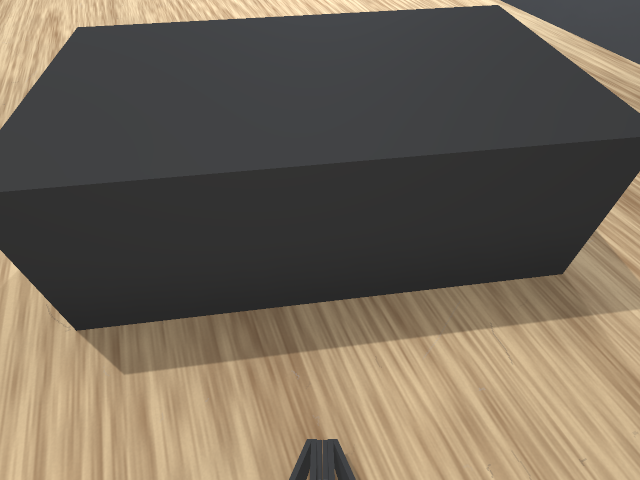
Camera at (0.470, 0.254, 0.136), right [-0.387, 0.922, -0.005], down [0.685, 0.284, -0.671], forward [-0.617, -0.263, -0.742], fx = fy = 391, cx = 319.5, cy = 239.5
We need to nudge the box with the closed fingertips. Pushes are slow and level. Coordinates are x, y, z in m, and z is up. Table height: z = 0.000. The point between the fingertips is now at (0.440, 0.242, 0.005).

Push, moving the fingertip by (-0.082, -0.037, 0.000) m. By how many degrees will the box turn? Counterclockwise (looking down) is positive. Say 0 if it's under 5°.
0
